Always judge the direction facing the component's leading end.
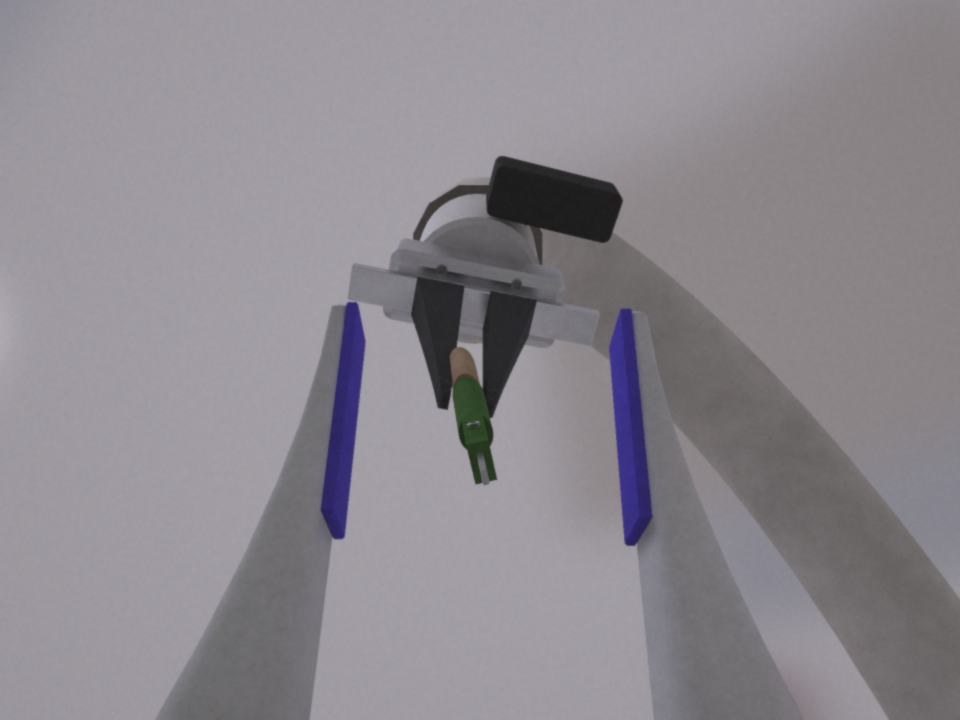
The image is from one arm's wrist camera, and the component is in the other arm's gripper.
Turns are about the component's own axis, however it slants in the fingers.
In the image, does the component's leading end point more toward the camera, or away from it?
Toward
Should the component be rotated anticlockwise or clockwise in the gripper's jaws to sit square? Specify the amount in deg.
22.7° clockwise
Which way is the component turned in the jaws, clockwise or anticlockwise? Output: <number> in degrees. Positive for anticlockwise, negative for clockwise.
22.7
